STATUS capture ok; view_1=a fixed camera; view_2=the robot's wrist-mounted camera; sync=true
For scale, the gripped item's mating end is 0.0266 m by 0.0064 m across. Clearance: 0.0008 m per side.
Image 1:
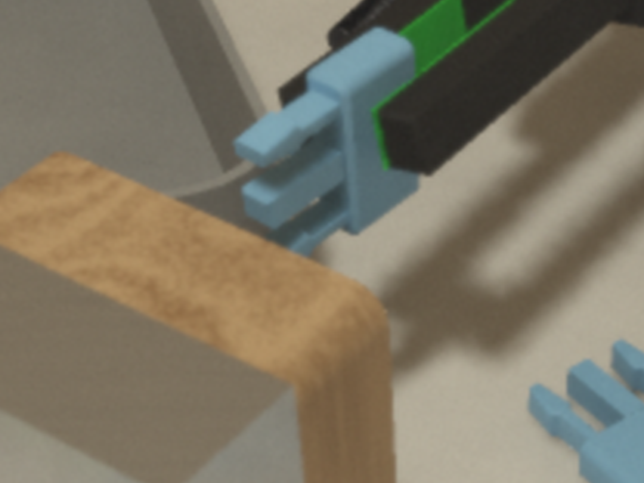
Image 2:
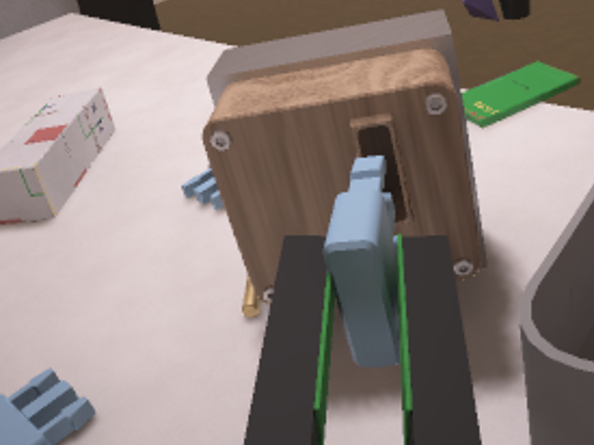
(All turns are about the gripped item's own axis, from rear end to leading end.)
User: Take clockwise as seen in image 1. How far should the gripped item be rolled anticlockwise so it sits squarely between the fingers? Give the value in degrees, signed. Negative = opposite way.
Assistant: 10
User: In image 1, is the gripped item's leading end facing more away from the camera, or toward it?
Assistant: Toward
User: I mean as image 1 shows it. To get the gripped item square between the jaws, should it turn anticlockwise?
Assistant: Yes
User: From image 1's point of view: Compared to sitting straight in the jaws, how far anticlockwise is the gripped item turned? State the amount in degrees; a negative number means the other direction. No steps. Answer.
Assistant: -10
